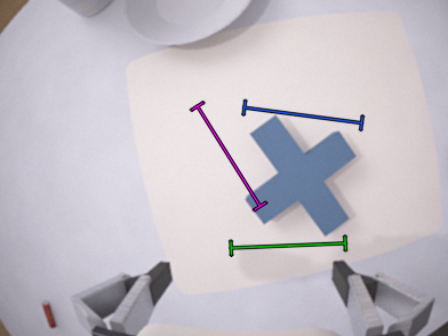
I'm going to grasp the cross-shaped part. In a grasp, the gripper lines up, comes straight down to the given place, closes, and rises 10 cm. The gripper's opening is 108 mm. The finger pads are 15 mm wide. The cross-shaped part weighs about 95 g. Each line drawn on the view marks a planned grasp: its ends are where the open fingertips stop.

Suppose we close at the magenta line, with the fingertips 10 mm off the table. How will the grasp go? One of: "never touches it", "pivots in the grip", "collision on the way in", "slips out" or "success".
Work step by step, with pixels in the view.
Open fingertips: (197, 106) and (260, 206)
Way in: a finger hits the cross-shaped part at (259, 218).
Answer: collision on the way in
